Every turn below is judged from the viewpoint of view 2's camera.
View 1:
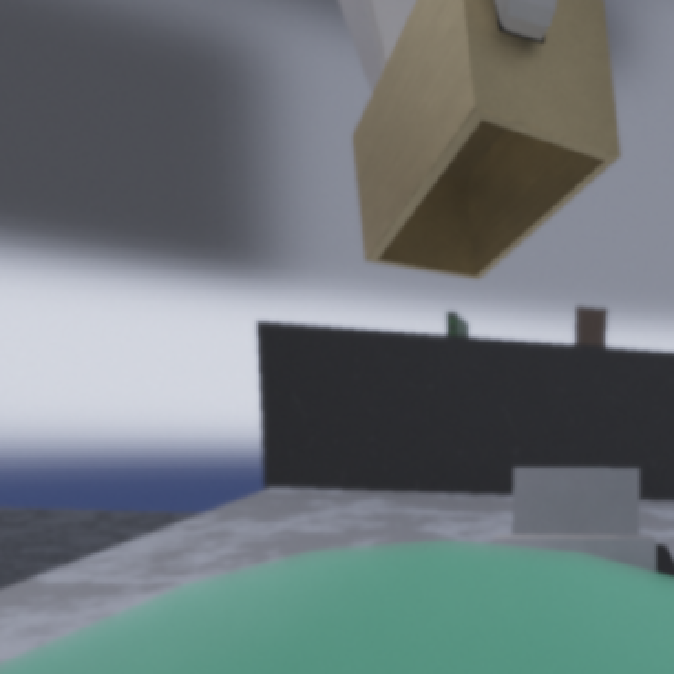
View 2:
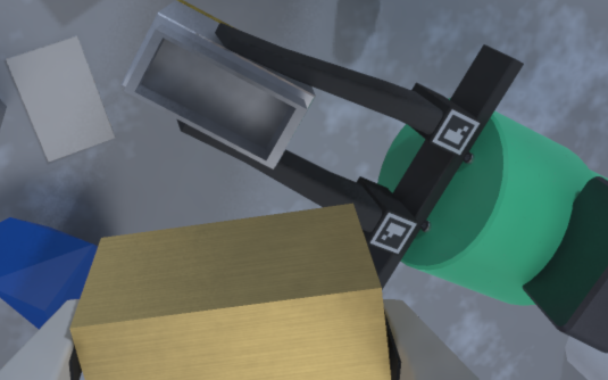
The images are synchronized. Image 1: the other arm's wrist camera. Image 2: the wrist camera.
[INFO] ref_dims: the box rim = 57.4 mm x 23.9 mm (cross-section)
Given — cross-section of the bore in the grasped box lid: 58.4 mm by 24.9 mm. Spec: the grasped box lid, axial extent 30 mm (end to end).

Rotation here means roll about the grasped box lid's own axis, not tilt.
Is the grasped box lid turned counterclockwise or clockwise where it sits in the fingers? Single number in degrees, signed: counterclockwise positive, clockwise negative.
9
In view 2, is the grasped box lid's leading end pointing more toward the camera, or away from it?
Away
